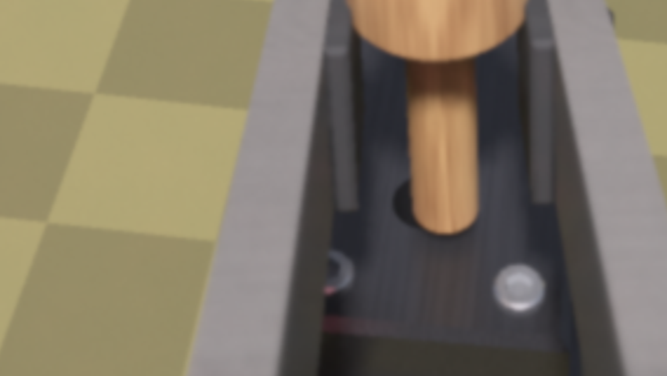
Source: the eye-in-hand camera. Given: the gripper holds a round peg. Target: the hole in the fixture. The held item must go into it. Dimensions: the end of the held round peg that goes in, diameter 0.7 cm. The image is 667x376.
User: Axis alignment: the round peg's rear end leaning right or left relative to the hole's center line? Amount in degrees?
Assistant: 0°
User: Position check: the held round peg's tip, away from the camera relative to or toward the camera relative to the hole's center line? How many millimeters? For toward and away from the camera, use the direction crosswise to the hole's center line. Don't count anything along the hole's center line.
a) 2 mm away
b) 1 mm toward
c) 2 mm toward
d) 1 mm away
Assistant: c
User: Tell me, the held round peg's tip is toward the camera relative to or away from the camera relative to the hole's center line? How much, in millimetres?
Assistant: toward, 2 mm
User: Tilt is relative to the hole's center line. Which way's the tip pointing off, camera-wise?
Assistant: Toward the camera.
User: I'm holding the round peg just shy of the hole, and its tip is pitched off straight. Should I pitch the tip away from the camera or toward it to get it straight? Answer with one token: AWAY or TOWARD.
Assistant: AWAY
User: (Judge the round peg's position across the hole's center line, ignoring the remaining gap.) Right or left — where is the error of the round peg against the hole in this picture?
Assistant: Right
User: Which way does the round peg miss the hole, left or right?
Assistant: right
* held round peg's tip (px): (445, 206)
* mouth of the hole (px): (425, 201)
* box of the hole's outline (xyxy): [392, 174, 458, 229]
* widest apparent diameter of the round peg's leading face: 65 px
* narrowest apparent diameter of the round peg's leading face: 51 px
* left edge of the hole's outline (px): (392, 203)
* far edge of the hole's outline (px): (424, 175)
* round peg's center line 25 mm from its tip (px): (439, 36)
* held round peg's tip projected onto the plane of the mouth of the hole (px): (446, 218)
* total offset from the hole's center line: 3 mm
